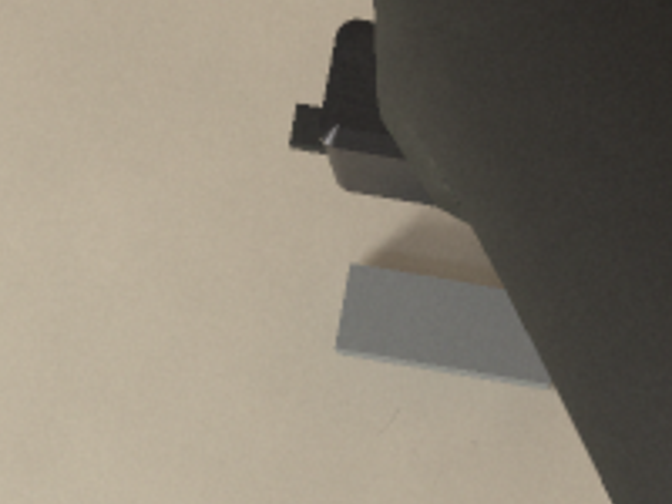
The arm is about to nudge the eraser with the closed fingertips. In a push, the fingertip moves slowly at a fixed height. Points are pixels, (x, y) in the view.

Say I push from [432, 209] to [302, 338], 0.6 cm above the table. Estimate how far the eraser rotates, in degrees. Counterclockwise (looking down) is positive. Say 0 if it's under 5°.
29
